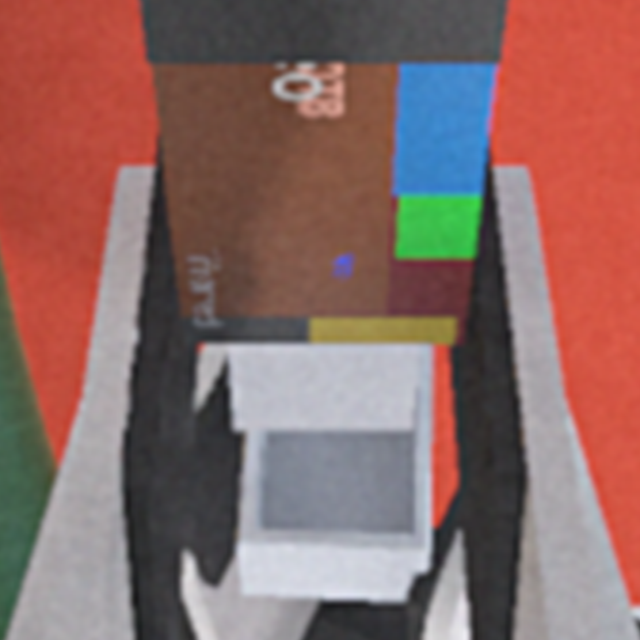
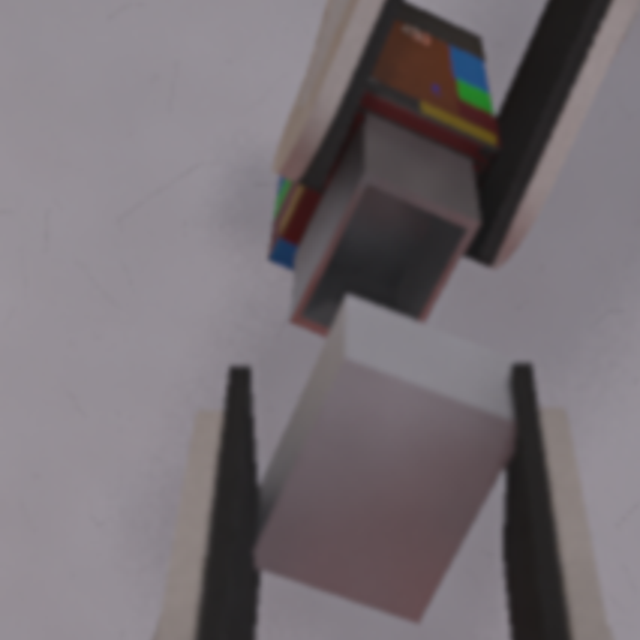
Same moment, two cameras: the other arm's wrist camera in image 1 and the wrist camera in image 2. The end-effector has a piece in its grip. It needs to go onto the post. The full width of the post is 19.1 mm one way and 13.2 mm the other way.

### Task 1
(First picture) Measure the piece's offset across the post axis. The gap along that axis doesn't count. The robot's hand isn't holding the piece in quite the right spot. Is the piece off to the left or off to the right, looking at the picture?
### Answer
It's off to the right.
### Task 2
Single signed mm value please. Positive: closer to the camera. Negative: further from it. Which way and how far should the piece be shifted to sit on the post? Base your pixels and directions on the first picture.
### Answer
3.1
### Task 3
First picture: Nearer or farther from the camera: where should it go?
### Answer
nearer
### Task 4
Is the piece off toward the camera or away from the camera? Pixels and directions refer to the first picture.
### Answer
away from the camera
